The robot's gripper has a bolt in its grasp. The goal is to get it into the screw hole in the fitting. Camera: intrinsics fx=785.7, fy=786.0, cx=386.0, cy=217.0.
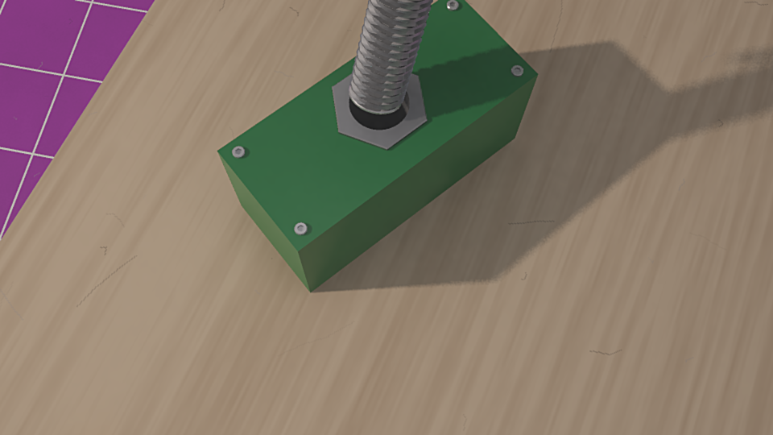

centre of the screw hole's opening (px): (379, 102)
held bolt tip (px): (375, 96)
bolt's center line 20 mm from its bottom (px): (387, 51)
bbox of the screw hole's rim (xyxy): [348, 76, 409, 130]
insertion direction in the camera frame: [-0.01, 0.35, 0.94]
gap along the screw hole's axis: 3.5 mm
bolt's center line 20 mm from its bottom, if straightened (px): (375, 65)
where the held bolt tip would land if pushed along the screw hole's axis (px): (375, 101)

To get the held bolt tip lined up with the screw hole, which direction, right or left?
right

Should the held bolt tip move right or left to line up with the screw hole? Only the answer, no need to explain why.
right

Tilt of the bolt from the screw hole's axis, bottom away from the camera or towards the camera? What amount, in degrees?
19° towards

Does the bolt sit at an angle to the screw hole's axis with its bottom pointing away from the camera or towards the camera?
towards

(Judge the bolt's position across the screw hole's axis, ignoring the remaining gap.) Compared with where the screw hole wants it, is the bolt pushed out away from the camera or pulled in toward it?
Pushed out

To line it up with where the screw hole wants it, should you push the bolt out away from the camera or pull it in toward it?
Pull in
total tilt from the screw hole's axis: 22°
